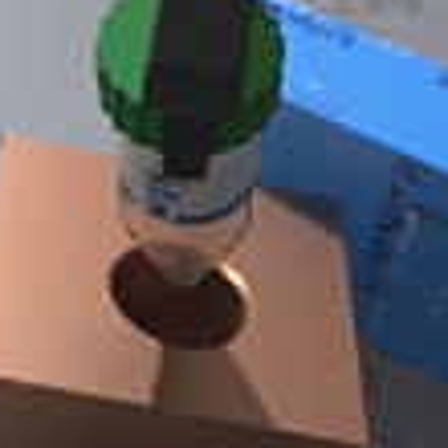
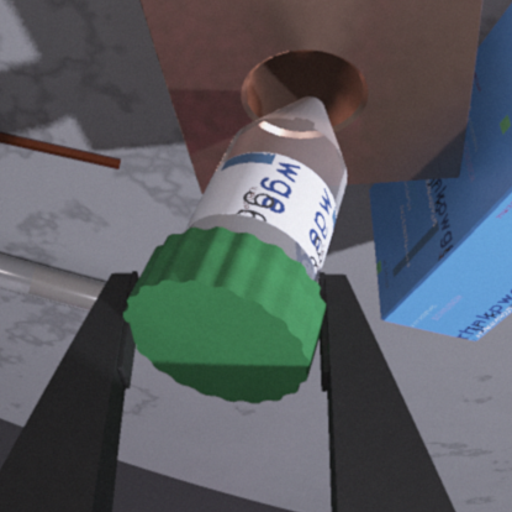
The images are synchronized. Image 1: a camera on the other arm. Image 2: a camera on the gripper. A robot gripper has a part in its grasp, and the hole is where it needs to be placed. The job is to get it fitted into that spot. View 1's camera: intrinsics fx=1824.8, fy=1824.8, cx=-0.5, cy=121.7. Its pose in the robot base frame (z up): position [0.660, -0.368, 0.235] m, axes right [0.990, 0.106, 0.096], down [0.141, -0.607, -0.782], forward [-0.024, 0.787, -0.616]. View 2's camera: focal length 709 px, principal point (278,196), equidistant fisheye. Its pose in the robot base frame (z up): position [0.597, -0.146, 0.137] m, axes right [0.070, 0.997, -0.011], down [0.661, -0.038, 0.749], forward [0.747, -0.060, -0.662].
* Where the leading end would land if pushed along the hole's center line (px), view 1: (178,289)
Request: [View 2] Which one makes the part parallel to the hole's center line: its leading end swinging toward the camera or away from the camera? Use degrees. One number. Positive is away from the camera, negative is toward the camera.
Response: -13
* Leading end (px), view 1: (184,274)
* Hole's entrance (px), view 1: (181,294)
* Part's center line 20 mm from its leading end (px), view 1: (186,200)
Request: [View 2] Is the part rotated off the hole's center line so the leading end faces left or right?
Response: Right
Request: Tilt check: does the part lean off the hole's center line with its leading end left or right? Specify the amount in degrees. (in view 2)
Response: Right, 14°
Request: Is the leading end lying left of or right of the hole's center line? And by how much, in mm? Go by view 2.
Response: Right, 1.1 mm
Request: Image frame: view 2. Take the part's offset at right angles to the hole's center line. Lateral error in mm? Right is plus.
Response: 1.1 mm
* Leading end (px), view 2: (311,108)
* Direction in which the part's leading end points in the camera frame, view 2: [0.26, -0.64, 0.72]
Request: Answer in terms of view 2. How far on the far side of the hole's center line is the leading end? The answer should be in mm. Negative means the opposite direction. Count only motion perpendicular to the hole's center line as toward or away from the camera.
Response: -0.4
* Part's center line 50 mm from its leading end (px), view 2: (229,309)
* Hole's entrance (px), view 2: (304,96)
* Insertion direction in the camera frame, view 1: [-0.19, 0.77, 0.61]
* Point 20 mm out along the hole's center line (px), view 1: (213,203)
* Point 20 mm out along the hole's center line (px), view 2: (307,179)
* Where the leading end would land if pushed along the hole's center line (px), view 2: (310,95)
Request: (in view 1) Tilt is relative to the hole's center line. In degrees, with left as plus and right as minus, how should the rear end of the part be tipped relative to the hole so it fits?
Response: -10°
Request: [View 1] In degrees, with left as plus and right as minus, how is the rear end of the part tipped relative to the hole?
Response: +10°
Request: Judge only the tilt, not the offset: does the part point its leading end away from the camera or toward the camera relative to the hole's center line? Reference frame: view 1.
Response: Away
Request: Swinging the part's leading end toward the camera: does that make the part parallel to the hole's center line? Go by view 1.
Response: Yes
